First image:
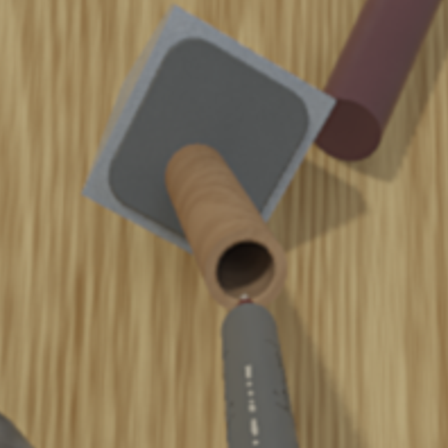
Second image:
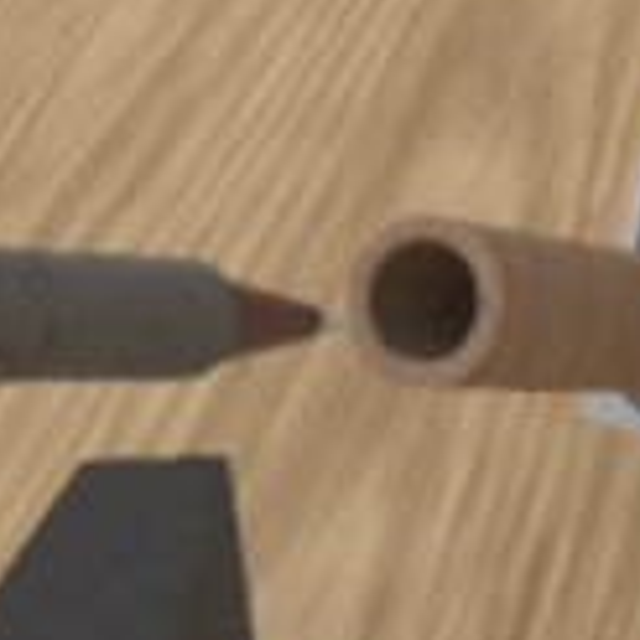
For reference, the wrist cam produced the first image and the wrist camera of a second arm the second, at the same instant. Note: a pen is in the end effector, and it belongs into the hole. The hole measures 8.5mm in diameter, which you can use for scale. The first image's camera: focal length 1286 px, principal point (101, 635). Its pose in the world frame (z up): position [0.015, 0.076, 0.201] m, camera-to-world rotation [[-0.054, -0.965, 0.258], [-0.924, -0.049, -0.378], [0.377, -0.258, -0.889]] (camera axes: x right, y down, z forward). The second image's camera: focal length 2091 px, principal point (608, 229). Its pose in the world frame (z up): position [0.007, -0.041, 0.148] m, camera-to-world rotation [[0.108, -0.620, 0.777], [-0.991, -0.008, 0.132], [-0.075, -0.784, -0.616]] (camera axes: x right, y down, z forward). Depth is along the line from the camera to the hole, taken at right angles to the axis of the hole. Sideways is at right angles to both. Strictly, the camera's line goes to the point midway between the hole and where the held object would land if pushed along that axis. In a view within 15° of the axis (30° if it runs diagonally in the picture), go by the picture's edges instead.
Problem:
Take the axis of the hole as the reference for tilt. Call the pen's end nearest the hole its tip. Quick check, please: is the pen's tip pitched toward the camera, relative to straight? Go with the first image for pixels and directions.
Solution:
No
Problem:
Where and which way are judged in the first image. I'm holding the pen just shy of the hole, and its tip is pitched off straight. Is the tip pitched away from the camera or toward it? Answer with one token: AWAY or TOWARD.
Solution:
AWAY
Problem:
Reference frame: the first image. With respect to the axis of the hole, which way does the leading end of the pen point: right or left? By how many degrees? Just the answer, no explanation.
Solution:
Right, 5°
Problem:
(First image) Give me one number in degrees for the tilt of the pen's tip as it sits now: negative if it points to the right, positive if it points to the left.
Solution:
-5°
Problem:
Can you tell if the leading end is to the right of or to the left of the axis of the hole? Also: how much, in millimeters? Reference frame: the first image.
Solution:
Left, 1.8 mm
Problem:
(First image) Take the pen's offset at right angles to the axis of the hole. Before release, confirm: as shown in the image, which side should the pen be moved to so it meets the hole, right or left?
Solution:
Right
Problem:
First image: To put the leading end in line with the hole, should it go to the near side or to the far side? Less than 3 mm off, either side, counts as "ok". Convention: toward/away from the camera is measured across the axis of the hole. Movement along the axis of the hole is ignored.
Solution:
ok
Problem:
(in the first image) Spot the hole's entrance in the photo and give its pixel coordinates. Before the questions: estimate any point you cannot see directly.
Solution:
(246, 271)
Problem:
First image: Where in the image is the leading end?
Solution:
(244, 297)
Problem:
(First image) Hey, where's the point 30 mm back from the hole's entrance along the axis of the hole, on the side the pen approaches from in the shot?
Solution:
(278, 333)
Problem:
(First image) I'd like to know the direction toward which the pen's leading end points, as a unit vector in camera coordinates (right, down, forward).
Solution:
[0.06, -0.50, 0.87]
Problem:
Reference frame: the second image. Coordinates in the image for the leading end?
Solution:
(348, 322)
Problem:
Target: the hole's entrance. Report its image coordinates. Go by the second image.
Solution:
(422, 301)
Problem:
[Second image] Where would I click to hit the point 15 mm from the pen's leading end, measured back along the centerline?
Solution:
(195, 319)
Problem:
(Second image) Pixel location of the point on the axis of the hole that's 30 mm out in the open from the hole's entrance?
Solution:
(161, 277)
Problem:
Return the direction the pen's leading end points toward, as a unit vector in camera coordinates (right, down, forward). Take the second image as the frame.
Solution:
[0.48, 0.05, 0.88]
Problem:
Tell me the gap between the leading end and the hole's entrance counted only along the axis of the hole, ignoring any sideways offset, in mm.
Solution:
8.3 mm
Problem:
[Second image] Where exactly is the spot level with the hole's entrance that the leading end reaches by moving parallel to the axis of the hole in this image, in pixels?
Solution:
(410, 327)
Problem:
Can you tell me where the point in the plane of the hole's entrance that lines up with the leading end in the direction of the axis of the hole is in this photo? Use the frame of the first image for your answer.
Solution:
(237, 281)
